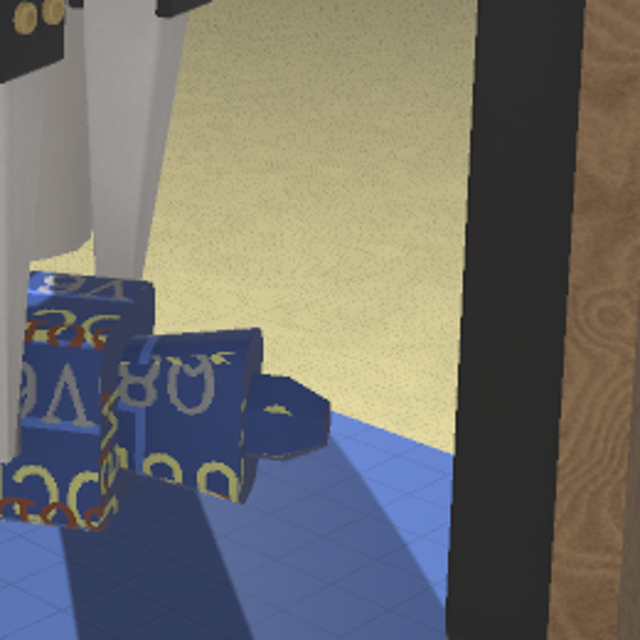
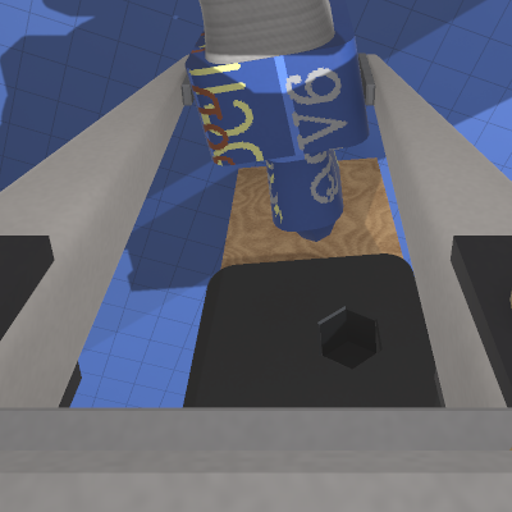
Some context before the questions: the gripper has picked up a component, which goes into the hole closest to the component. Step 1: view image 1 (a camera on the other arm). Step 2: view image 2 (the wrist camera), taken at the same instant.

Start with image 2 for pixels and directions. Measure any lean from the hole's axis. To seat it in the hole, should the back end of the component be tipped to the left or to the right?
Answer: right
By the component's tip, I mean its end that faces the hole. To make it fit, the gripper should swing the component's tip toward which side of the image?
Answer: Left
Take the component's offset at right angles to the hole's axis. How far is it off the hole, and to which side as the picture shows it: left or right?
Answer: 6 mm to the left
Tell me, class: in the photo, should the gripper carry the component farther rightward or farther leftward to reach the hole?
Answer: It should carry it farther rightward.
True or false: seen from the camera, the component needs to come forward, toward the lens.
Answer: True
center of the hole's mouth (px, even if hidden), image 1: [499, 384]
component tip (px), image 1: [327, 423]
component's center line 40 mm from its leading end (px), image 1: [80, 397]
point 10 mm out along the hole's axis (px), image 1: [436, 375]
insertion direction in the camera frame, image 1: [0.96, 0.07, -0.26]
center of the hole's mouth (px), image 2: [348, 335]
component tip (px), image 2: [316, 230]
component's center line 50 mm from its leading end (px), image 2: [275, 38]
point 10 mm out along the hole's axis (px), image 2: [346, 305]
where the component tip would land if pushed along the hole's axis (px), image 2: [323, 309]
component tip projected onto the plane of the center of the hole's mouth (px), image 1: [490, 447]
